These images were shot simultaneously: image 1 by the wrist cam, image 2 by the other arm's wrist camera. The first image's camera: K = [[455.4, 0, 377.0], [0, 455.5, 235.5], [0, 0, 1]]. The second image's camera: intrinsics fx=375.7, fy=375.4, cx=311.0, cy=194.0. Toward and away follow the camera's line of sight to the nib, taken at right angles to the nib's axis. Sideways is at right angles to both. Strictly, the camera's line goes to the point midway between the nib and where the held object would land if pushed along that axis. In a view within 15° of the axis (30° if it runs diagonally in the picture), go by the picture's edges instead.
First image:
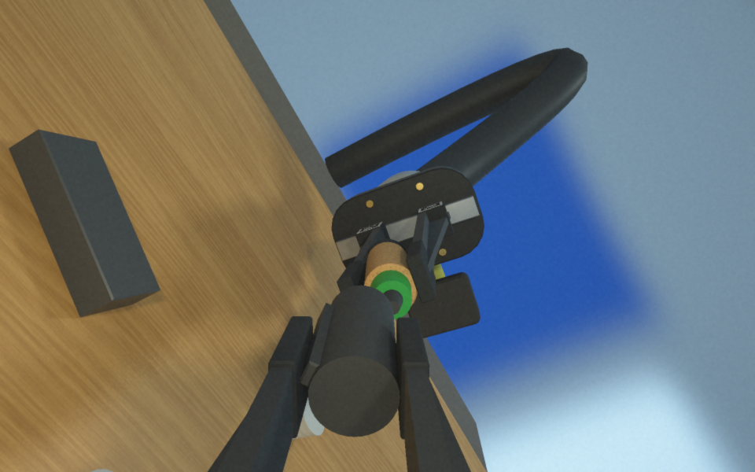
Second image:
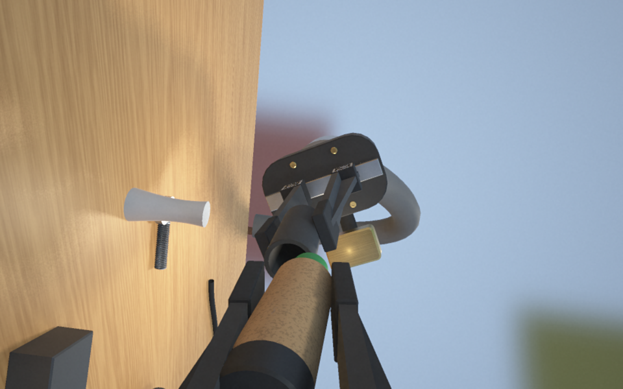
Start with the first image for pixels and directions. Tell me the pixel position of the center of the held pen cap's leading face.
(361, 315)
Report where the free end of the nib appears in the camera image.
(392, 308)
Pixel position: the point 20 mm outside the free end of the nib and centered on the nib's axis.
(395, 330)
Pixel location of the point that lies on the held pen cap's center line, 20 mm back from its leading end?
(358, 345)
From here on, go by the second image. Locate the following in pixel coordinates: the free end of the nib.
(312, 261)
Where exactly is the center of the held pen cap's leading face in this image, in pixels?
(288, 262)
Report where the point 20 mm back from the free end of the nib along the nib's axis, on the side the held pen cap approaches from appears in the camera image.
(319, 245)
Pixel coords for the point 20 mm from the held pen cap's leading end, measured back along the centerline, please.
(296, 242)
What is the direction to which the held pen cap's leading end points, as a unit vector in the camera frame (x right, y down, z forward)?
[-0.11, 0.28, -0.96]
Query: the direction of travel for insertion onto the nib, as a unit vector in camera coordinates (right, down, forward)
[-0.14, 0.19, -0.97]
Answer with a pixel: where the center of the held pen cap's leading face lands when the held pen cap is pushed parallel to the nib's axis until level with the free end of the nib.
(287, 265)
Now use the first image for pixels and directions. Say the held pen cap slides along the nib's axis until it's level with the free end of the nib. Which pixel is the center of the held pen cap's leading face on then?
(361, 312)
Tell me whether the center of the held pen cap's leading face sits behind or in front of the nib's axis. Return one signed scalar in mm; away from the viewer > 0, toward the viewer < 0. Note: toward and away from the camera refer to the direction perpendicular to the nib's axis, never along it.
1.5
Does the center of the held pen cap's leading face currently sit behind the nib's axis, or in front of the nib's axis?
behind
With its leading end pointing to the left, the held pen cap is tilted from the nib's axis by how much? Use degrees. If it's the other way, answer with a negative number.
0
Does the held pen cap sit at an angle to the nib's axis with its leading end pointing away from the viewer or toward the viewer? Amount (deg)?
6° toward
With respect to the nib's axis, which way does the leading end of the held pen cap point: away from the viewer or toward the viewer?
toward
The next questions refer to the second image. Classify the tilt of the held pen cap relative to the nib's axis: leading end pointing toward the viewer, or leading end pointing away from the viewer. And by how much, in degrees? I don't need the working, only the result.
4° away
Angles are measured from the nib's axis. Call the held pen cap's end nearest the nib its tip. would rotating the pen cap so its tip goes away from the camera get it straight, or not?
no
